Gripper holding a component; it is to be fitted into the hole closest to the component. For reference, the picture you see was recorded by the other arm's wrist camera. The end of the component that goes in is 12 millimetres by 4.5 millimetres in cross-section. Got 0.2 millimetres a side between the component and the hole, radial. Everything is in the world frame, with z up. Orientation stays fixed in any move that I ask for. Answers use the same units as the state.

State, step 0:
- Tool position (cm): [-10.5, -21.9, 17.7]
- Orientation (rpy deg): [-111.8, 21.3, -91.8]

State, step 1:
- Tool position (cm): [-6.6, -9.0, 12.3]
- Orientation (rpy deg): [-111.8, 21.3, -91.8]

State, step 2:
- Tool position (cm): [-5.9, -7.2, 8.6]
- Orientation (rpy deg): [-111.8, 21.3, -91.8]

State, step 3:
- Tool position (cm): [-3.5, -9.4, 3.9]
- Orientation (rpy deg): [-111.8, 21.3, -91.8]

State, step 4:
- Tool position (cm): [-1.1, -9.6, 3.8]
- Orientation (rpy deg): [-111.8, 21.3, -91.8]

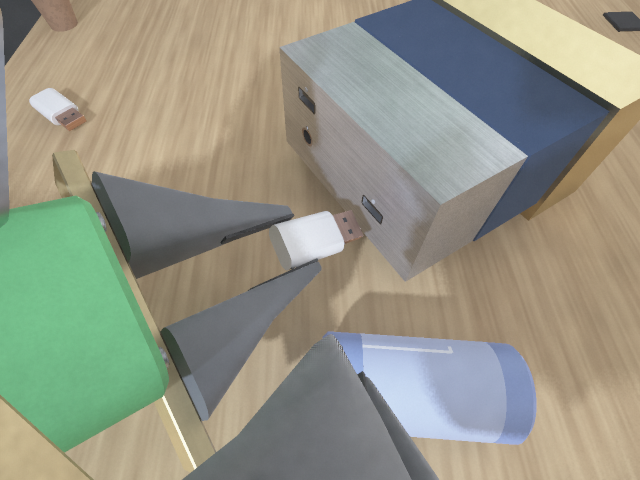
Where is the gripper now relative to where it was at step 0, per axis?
[9.4, 12.3, -13.9]

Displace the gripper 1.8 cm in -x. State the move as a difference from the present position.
[-1.8, 0.0, 0.0]

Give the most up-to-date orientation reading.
[-111.8, 21.3, -91.8]
